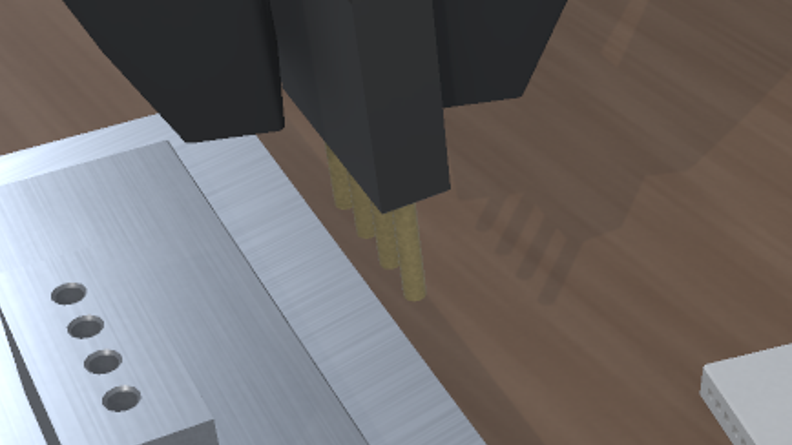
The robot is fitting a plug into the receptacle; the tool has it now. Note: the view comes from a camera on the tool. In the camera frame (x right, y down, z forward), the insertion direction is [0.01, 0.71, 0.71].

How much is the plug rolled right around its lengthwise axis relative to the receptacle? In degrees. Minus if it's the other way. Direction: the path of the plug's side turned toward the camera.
0
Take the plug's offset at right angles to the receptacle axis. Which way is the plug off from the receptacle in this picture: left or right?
right
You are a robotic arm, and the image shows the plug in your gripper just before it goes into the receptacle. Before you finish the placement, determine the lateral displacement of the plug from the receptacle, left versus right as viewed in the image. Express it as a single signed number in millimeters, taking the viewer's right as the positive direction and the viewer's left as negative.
+25 mm
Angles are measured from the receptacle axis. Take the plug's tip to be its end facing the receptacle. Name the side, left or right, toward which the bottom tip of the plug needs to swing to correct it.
left
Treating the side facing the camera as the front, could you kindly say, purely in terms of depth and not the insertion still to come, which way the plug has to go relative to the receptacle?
Toward the front
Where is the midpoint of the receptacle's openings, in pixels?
x=94, y=344
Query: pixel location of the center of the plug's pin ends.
x=379, y=246
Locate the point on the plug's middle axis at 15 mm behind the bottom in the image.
x=357, y=102
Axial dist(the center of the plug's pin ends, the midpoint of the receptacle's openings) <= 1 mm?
Yes
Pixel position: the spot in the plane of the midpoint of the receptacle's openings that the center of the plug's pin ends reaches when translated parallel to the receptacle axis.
x=379, y=248
